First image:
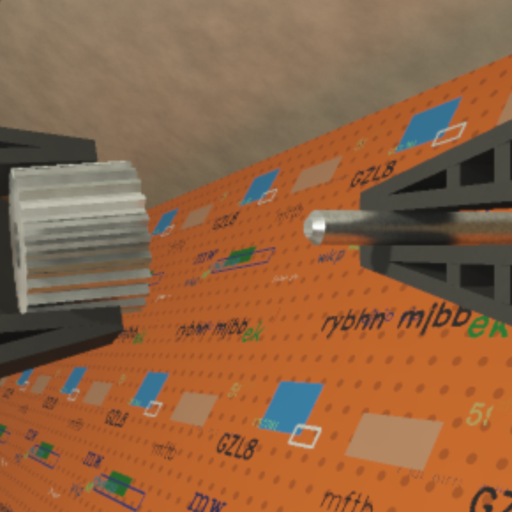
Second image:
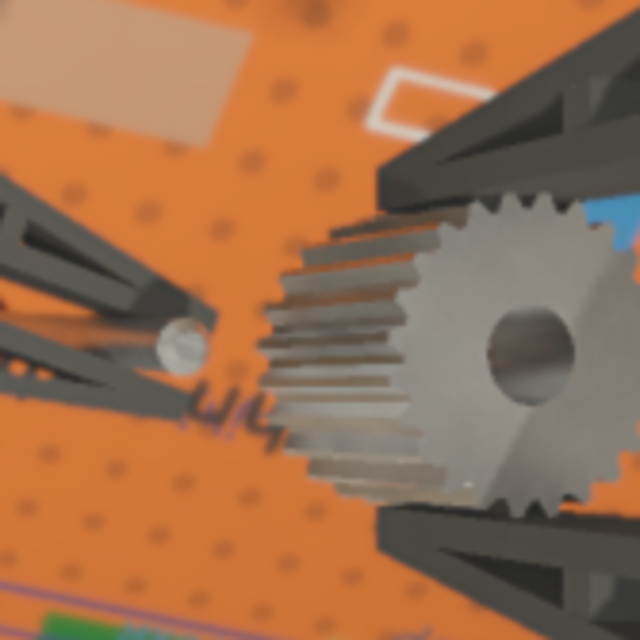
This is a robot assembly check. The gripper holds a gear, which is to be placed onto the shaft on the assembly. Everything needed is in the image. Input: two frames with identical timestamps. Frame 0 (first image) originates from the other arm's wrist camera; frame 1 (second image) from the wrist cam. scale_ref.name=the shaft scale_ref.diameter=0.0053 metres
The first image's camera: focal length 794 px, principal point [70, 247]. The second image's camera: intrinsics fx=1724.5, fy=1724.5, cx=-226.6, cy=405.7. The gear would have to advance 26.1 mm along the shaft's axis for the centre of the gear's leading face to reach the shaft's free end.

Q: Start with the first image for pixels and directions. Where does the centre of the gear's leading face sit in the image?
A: [131, 236]
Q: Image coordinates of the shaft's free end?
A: [308, 227]
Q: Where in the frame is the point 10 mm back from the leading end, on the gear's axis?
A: [64, 242]
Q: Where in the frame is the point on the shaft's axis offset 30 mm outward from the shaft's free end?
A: [112, 226]
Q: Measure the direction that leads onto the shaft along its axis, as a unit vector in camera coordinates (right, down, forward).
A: [0.98, 0.00, 0.21]
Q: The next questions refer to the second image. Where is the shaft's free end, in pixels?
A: [190, 347]
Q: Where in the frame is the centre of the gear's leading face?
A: [383, 360]
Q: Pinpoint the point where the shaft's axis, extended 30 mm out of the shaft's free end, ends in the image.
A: [358, 361]
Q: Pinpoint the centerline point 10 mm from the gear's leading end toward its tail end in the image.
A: [466, 357]
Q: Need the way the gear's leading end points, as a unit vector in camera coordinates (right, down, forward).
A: [-0.25, 0.00, 0.97]
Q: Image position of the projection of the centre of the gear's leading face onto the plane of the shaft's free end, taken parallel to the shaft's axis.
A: [234, 348]
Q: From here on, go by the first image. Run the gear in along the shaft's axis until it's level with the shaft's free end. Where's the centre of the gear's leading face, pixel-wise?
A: [294, 237]
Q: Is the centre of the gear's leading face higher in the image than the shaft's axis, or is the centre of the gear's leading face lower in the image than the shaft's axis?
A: lower
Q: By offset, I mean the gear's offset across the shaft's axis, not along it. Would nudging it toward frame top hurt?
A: No
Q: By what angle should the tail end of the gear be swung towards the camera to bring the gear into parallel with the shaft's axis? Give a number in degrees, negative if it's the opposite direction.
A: 2.8
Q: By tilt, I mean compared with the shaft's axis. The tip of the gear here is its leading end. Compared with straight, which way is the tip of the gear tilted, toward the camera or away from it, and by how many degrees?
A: Toward the camera, 2.8°
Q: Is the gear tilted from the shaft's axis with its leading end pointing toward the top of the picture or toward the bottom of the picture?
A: up
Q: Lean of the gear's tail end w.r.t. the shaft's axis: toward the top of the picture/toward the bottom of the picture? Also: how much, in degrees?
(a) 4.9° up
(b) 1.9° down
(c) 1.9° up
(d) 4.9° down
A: d
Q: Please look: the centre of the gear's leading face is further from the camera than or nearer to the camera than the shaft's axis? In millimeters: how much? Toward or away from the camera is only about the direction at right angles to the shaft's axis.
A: 4.1 mm further
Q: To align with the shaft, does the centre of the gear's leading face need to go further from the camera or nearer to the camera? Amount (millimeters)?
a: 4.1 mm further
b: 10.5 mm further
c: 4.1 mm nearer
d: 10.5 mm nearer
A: c
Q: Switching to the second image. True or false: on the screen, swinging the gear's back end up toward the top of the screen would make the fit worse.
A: True
